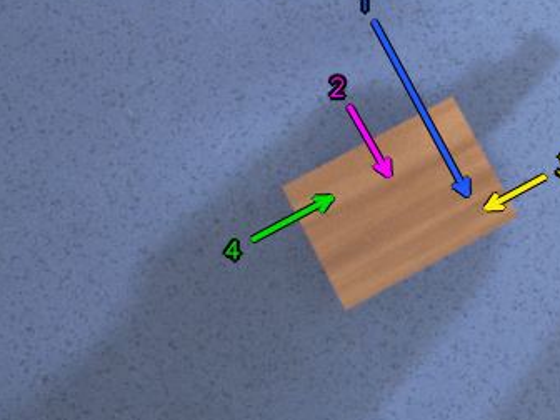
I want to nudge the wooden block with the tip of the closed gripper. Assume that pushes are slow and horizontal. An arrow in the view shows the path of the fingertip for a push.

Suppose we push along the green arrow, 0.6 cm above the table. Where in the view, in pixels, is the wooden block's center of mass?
(402, 199)

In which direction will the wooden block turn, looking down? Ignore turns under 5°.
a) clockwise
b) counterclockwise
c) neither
a
